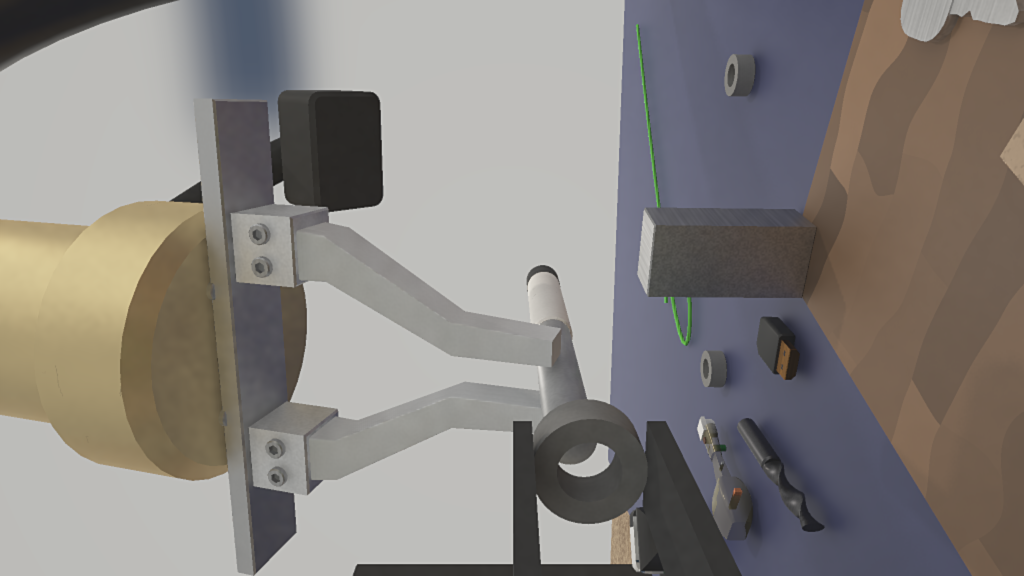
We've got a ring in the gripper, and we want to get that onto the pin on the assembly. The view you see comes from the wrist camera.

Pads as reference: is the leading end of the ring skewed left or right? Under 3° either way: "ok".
ok
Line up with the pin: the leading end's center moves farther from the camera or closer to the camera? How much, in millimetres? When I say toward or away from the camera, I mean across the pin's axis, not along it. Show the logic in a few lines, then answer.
Leading end at (584, 449), pin at (570, 440)
Gap along the axis ≈ 7.4 mm
Pushed straight on, it lands at (580, 431)
Its miss has a component of 7.8 px closer to the camera
Scale that way ≈ 4.76 px/mm
Offset = 7.8 / 4.76 = 1.6 mm
So: 1.6 mm farther
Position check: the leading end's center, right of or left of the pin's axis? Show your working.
Leading end at (584, 449), pin at (570, 440)
Gap along the axis ≈ 7.4 mm
Pushed straight on, it lands at (580, 431)
Its miss has a component of 11.7 px right
Scale that way ≈ 5.2 px/mm
Offset = 11.7 / 5.2 = 2.2 mm
So: right
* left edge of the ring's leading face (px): (531, 458)
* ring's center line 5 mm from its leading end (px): (587, 462)
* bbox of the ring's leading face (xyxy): [530, 399, 638, 497]
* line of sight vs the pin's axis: 27°
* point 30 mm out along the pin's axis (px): (586, 531)
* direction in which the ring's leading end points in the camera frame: [0.00, -0.25, 0.97]
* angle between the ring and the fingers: 0°
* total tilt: 0°
